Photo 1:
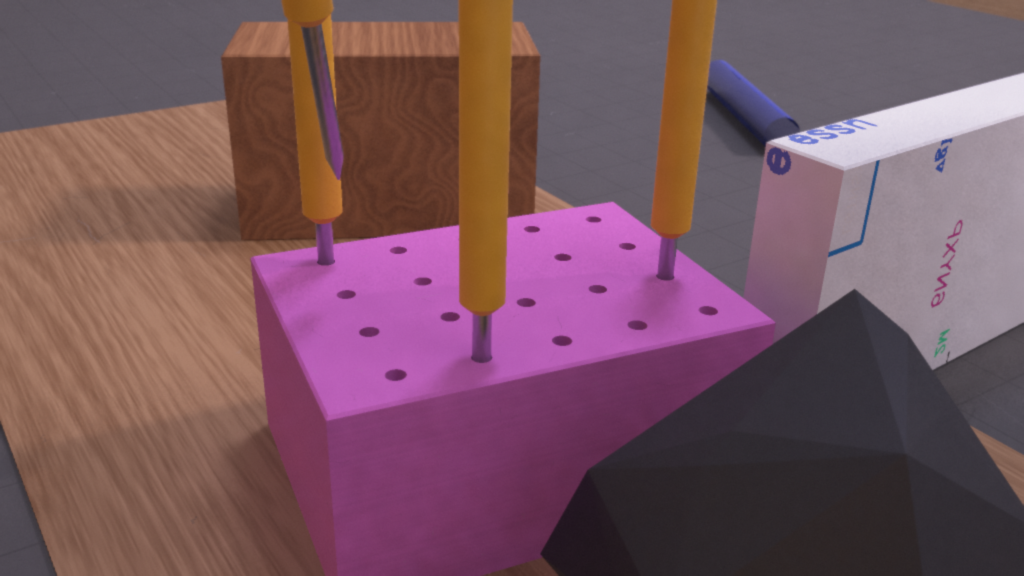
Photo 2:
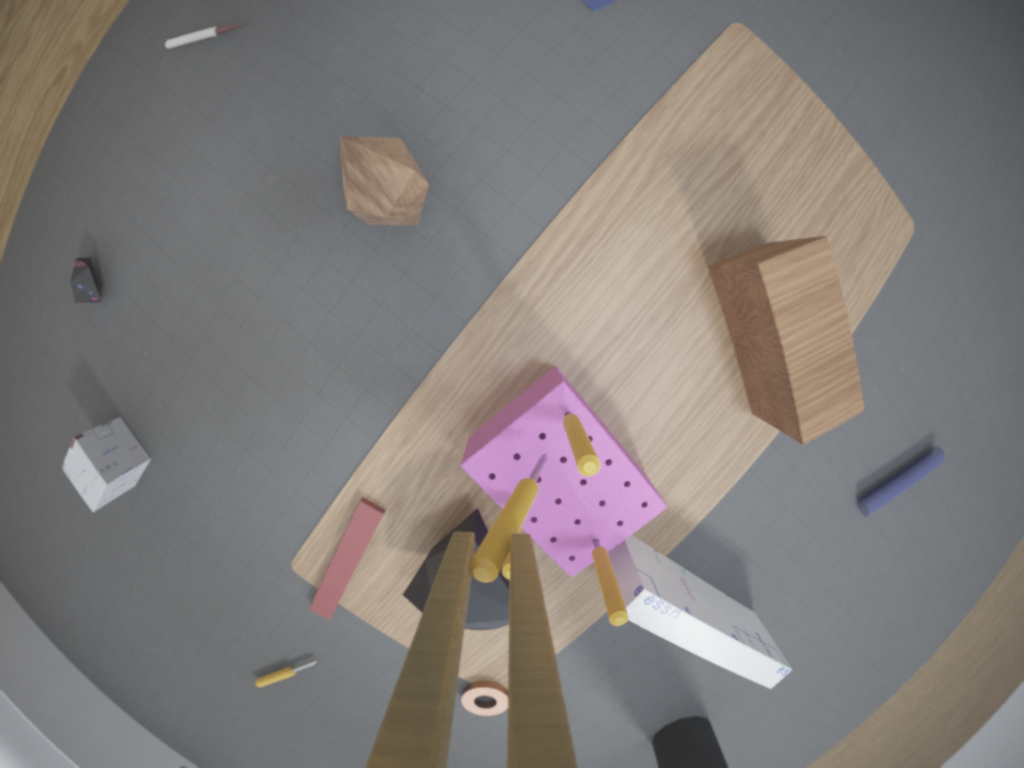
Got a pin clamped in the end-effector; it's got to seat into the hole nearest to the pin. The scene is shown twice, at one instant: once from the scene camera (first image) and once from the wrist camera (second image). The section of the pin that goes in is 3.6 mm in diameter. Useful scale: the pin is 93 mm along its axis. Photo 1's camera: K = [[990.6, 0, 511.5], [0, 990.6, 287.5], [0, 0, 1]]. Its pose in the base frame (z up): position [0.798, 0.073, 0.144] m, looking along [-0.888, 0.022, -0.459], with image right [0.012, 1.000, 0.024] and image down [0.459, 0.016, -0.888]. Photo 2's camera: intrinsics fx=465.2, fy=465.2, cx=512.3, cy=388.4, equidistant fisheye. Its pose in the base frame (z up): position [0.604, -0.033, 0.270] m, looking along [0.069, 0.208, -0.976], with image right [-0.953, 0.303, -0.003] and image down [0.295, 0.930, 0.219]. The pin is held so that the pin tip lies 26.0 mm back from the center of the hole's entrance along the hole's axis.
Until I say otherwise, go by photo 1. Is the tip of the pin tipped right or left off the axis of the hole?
right

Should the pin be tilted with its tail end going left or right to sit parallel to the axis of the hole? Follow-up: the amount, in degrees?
right, 5°

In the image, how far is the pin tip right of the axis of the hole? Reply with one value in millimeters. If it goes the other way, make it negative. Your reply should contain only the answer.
-0.2

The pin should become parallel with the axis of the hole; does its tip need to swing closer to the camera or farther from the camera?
closer

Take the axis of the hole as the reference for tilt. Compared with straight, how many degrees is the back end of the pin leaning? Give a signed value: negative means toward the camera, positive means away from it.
-14°

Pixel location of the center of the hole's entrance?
[346, 294]

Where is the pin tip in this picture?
[338, 179]

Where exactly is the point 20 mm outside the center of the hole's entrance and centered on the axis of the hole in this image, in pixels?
[341, 206]

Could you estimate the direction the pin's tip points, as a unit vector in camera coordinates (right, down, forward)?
[0.03, 0.75, 0.66]

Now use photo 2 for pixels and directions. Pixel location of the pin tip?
[545, 454]

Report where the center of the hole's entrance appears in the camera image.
[542, 436]

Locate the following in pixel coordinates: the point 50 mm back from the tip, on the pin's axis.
[518, 504]

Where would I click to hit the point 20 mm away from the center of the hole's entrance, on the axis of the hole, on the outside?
[545, 449]

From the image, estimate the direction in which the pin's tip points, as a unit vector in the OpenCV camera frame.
[0.26, -0.23, 0.94]

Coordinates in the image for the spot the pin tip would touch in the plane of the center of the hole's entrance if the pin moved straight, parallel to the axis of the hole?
[542, 435]

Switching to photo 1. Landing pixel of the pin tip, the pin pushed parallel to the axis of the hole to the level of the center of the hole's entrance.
[345, 294]

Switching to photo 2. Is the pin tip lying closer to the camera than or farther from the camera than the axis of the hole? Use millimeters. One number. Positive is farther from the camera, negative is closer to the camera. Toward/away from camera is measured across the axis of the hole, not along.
-0.2
